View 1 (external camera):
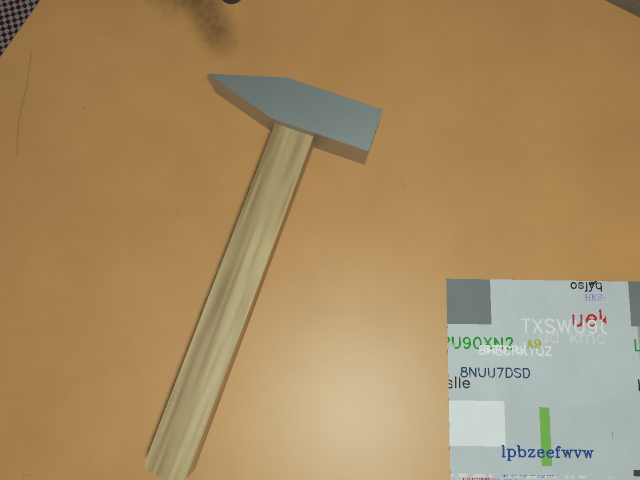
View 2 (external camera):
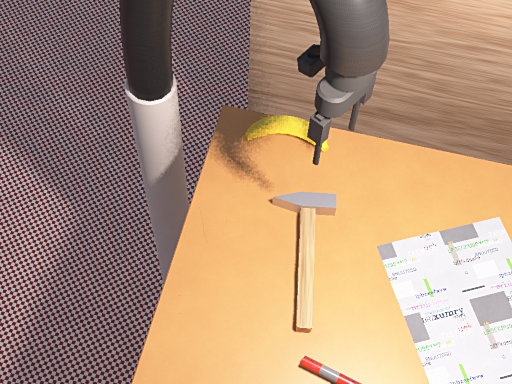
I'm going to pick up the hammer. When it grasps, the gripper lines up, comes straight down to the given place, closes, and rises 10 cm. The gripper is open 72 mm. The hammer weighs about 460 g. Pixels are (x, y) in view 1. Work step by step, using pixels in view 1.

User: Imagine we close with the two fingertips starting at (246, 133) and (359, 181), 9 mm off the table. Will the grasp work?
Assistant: Way in: clear.
The fingers overlap it by 10 mm from their tips.
Width at the pads: 23 mm
Once gripped, the pads press on it about 5° from head-on.
Weight: about 460 g
Center of mass: (299, 135), 10 mm horizontally from the middle of where it's gripped
The pads can hold that.
Answer: Yes
